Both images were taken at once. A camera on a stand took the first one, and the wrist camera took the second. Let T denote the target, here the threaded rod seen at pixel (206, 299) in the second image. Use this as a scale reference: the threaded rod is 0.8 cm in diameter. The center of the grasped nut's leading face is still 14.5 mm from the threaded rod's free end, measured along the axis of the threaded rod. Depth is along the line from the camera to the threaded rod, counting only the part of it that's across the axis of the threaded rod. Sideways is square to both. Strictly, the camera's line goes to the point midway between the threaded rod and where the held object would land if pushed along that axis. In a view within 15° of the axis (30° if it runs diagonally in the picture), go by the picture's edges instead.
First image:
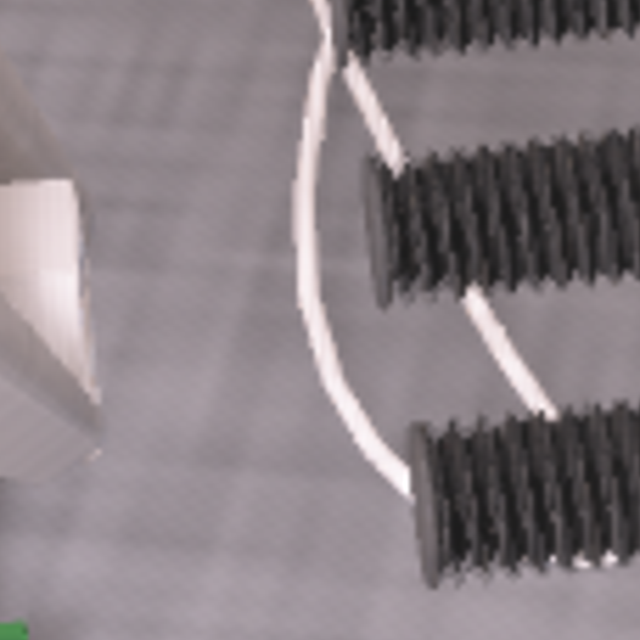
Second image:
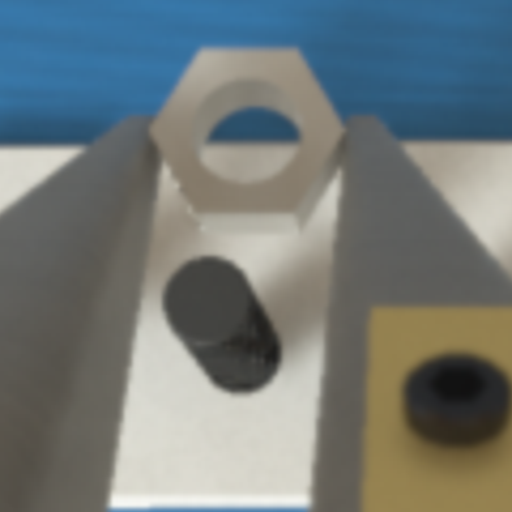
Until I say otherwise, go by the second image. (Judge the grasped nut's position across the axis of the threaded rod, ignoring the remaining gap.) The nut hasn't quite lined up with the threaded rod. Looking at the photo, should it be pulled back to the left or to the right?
It should be pulled back to the left.

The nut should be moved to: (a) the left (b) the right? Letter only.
a

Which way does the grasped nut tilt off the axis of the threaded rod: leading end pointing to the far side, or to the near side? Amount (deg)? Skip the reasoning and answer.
far side, 1.0 deg

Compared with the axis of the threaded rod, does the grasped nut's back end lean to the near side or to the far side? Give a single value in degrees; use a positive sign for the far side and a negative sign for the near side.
-1.0

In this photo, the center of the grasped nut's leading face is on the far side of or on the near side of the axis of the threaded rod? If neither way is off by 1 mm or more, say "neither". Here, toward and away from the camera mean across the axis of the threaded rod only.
far side
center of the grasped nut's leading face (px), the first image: [86, 320]
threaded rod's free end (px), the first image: [369, 233]
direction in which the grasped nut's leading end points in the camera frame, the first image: [1.00, -0.09, -0.01]
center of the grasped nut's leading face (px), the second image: [254, 156]
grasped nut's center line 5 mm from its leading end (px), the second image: [248, 137]
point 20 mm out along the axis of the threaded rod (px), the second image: [168, 240]
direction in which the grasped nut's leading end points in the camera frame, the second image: [0.00, 0.31, 0.95]
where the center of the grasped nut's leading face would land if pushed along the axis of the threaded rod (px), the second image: [274, 205]
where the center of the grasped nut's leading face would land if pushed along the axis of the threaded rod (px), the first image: [366, 289]
